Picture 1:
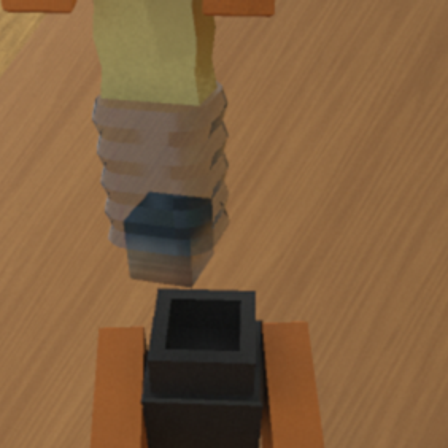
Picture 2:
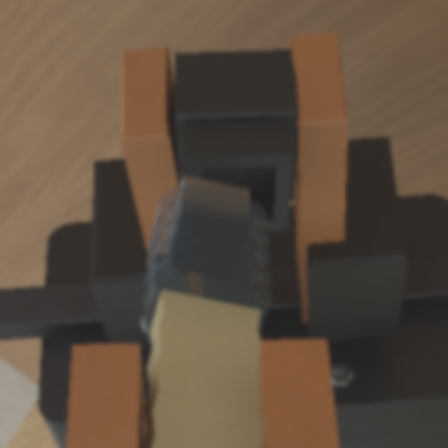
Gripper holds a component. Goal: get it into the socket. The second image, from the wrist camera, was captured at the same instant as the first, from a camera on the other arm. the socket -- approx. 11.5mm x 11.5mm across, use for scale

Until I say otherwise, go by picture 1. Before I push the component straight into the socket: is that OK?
Not yet. Swing the component's tail end 10° to the near side, pivoting on its tip. Twist it 16° counterclockwise, as seen from its tail end. Shift the component 4.5 mm right and 5.0 mm to the near side. Then push it straight in.

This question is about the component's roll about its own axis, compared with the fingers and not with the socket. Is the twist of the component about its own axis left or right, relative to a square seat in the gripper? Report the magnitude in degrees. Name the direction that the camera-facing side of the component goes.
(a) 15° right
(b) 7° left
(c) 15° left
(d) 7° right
c
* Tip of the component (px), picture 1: (173,267)
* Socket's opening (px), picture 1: (204,323)
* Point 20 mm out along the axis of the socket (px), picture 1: (202,218)
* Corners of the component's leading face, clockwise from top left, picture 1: (155,249), (212,256), (191,288), (132,279)
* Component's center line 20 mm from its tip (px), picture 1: (163,138)
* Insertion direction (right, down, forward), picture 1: [0.01, 0.65, 0.76]
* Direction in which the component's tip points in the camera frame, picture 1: [0.04, 0.76, 0.64]
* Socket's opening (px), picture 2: (239,195)
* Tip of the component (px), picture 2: (208,208)
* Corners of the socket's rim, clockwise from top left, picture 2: (201,168), (276,166), (274,220), (203,222)
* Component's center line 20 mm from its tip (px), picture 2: (206,292)
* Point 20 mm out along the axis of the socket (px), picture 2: (244,290)
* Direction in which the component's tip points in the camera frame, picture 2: [0.01, -0.72, 0.70]
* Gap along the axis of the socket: 7.4 mm
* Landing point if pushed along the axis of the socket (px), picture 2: (207,174)
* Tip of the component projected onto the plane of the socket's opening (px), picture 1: (175,303)

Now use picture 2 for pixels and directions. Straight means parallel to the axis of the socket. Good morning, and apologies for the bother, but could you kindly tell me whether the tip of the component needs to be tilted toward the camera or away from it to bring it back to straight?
Toward

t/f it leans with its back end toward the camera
true
